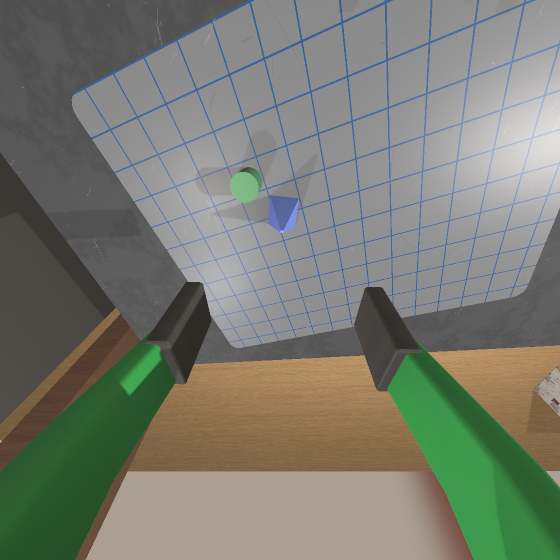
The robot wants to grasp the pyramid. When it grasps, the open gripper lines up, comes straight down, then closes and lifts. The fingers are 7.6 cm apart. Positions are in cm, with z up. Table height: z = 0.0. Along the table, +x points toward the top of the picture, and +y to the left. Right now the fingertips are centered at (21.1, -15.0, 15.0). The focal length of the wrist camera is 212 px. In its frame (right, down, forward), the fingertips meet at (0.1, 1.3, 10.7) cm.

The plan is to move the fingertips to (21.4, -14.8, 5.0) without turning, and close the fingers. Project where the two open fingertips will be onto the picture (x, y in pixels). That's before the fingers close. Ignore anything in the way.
(240, 226) and (326, 228)

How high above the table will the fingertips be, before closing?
5.0 cm

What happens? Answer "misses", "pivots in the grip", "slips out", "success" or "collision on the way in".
success
